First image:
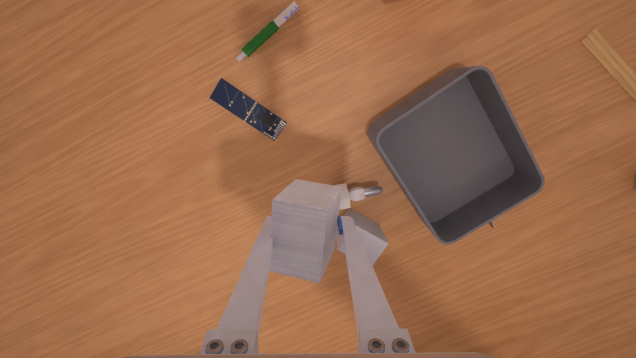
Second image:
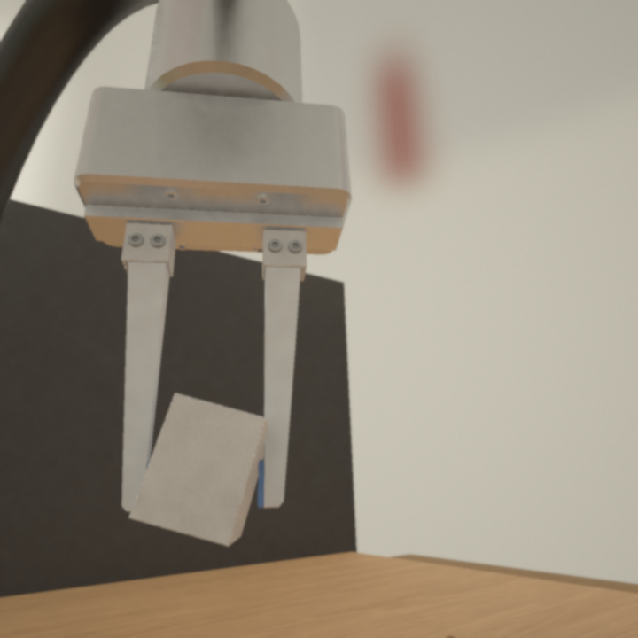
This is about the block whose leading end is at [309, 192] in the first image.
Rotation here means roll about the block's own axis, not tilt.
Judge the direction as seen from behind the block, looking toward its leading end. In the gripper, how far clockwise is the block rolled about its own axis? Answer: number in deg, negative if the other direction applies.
-16
